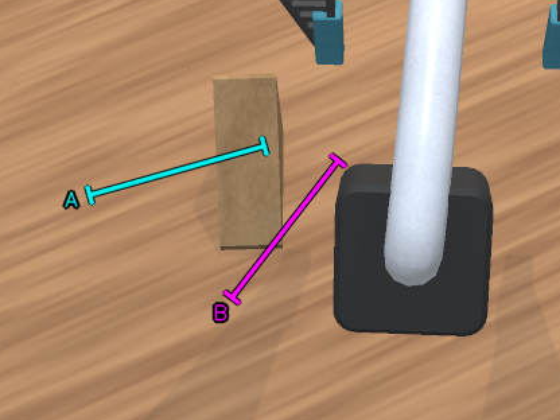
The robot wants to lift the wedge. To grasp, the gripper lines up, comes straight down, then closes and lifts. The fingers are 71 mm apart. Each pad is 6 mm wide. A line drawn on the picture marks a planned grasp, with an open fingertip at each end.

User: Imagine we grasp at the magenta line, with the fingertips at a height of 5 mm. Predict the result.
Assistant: It slips out of the fingers as they lift.
